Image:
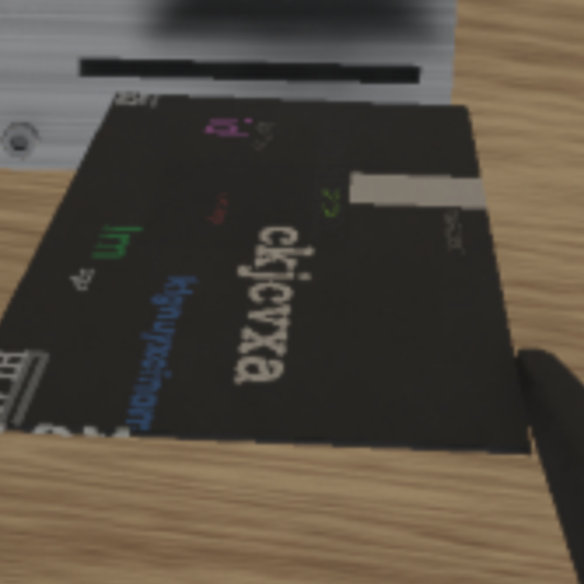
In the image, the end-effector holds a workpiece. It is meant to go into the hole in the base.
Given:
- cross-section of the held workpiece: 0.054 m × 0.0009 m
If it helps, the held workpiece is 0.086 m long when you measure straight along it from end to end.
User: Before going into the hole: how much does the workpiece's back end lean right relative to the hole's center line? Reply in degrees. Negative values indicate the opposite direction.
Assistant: -2
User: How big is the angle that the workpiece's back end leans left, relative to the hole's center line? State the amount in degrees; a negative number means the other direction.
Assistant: 2
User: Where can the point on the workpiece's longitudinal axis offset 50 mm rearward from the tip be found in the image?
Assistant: (267, 255)
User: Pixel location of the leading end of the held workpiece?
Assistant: (291, 101)
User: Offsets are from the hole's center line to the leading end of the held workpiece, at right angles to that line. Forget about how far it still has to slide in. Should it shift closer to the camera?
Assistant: No
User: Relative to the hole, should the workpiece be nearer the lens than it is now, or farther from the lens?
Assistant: Farther
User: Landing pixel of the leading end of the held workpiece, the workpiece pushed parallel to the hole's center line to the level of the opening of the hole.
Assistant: (293, 67)
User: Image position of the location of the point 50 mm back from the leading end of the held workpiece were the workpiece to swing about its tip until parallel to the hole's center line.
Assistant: (284, 247)
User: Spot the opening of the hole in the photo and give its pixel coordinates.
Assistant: (250, 71)
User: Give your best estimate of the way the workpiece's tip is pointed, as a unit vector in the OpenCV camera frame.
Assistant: [0.04, -0.28, 0.96]
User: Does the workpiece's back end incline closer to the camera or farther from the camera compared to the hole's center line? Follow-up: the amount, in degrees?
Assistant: Farther, 1 deg
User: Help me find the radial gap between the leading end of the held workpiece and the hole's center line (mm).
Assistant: 7.2 mm
